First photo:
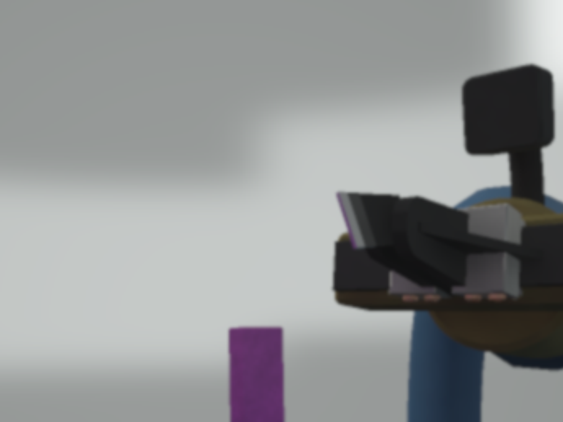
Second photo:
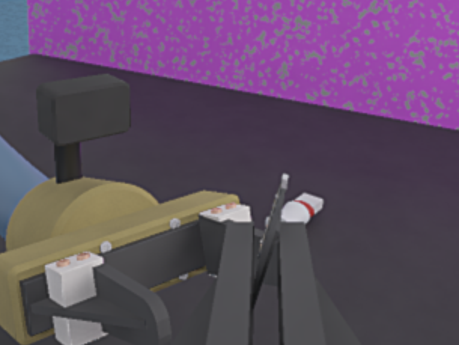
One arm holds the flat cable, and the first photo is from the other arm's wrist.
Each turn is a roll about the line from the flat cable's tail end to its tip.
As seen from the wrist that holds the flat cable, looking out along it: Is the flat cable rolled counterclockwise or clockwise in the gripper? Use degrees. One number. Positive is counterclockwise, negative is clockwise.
-17.8
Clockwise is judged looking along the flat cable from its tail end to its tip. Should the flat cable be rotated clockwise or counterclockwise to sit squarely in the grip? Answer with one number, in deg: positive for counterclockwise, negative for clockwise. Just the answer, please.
17.8
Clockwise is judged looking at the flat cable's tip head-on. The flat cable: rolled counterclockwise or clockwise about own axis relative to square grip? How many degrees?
counterclockwise, 17.8 deg
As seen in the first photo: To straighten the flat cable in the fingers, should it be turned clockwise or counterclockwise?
clockwise
